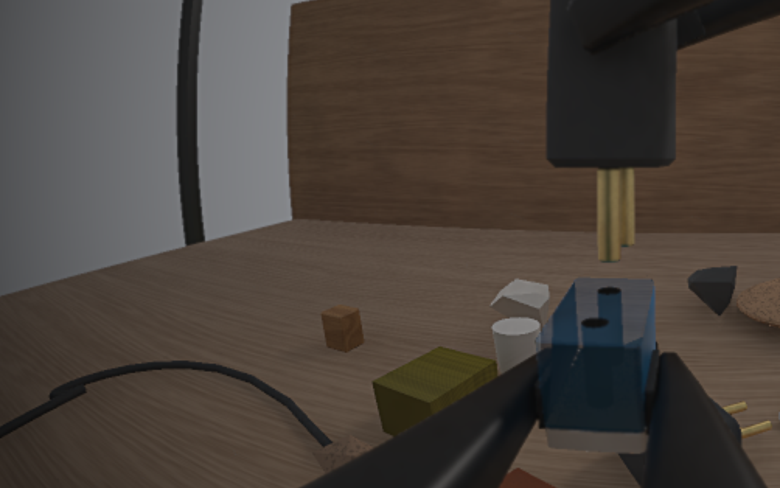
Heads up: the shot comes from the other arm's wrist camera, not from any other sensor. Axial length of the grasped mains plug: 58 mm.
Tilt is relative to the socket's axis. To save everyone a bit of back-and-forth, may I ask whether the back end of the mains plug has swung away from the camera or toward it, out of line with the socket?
Away
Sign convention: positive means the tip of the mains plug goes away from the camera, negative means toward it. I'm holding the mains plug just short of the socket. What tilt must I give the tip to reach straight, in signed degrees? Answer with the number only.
5
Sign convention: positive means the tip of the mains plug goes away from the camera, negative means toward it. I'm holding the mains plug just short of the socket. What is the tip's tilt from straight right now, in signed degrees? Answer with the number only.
-5
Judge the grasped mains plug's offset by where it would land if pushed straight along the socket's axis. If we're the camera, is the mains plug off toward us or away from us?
away from us
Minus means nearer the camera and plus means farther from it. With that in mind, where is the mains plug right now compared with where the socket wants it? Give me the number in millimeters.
+2.1 mm
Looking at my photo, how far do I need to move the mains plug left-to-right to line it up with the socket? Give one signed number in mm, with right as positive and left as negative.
-3.6 mm
